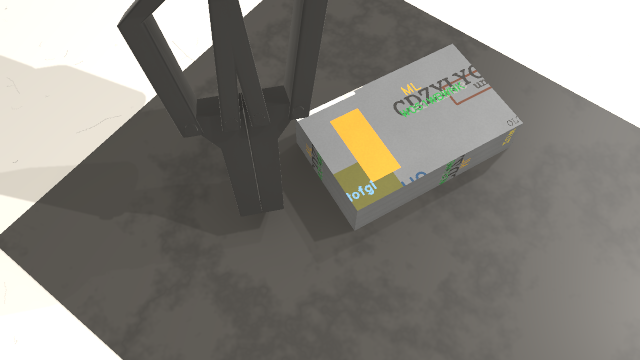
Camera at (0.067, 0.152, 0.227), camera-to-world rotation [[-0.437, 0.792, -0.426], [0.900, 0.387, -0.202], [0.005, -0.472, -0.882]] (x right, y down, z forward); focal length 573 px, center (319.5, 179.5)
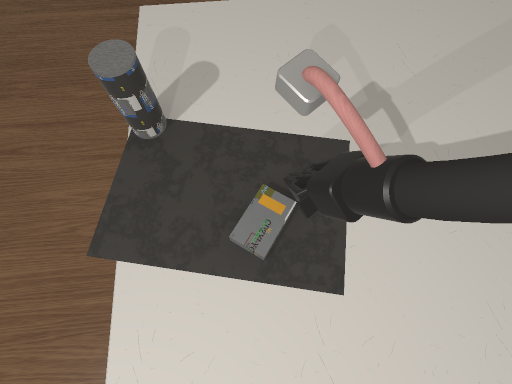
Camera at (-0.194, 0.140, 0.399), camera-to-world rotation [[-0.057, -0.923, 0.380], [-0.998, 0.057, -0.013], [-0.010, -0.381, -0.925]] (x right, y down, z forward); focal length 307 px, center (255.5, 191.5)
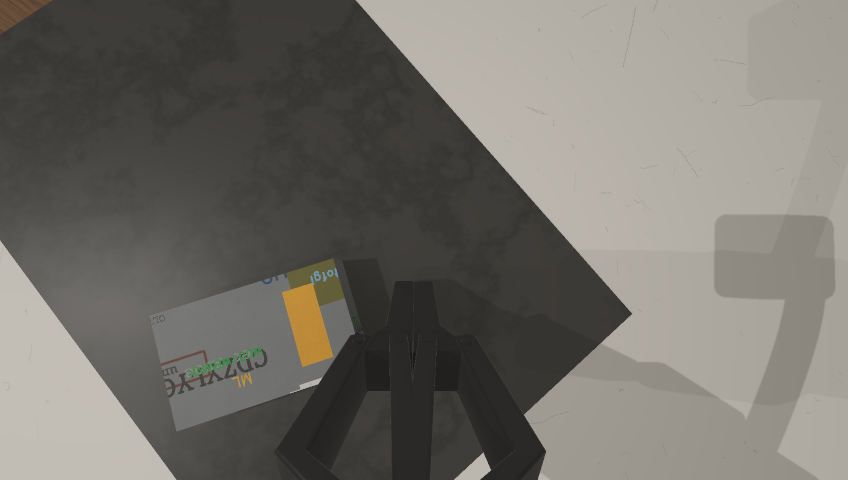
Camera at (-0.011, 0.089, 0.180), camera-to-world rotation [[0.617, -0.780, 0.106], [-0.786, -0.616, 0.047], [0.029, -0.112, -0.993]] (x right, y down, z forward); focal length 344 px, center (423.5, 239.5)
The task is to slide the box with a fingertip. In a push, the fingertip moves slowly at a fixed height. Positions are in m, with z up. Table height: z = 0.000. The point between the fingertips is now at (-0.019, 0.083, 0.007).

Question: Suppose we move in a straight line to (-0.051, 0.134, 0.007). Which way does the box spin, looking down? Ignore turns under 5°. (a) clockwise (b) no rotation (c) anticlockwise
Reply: c

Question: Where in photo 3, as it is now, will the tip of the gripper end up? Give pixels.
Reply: (291, 286)
